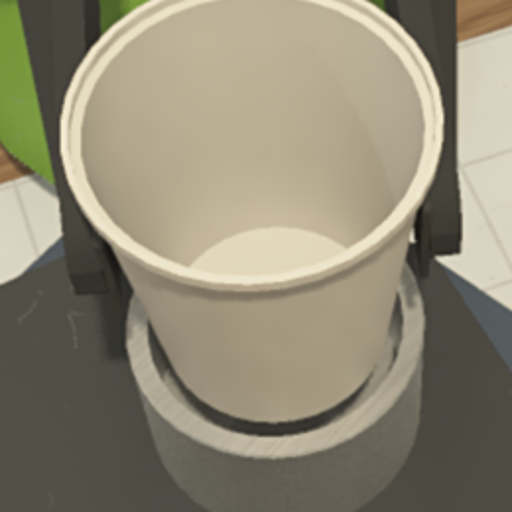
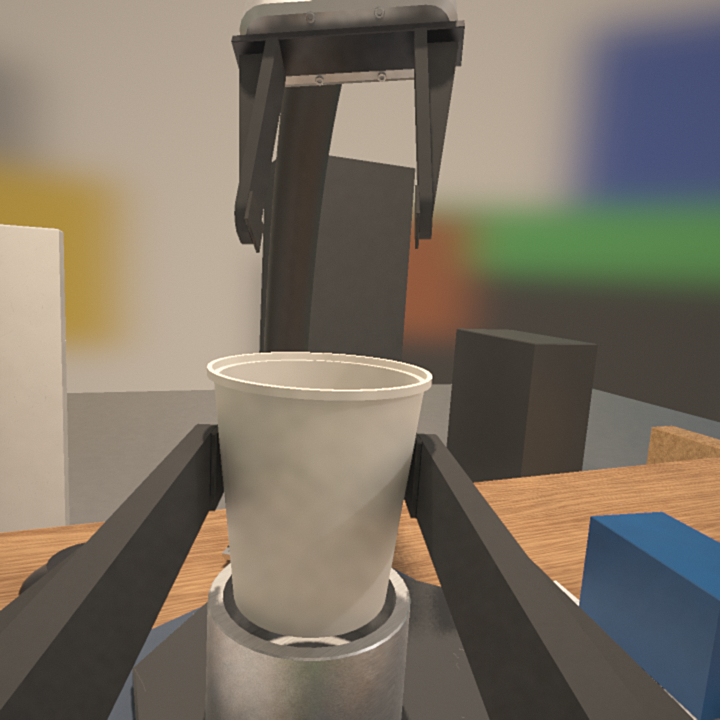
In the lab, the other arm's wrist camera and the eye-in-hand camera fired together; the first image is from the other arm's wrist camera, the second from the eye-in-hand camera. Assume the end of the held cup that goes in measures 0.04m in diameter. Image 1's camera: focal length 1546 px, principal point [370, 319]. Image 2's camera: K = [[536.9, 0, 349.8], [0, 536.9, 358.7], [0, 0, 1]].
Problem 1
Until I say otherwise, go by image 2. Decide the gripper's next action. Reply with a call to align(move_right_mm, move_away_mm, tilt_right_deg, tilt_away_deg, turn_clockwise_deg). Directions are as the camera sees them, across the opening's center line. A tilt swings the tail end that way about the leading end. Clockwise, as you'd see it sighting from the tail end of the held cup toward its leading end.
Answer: align(0.0, 0.0, 0, 0, 0)
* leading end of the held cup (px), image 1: [275, 320]
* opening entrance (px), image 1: [275, 321]
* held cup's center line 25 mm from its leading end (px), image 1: [266, 246]
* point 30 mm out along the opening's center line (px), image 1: [264, 230]
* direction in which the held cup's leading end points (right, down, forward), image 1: [0.00, 0.49, 0.87]
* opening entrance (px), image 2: [310, 589]
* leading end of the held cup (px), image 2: [310, 588]
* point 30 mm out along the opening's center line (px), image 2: [316, 482]
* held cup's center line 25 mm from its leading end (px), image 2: [314, 499]
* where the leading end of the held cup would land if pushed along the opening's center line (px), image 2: [310, 589]
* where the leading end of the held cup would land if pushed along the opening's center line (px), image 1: [275, 321]
